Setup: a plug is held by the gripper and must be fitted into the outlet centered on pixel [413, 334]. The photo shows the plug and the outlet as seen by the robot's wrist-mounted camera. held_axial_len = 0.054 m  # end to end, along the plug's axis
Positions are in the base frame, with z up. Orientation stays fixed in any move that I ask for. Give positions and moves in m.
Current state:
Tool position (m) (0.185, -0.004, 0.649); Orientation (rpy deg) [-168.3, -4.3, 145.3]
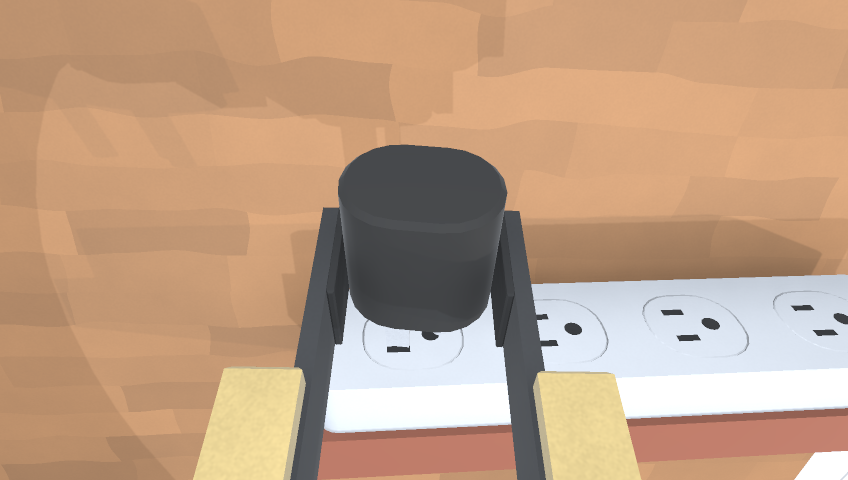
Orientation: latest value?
[-168.3, -4.3, 145.3]
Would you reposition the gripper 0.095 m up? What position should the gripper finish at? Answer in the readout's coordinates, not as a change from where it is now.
(0.185, -0.004, 0.744)
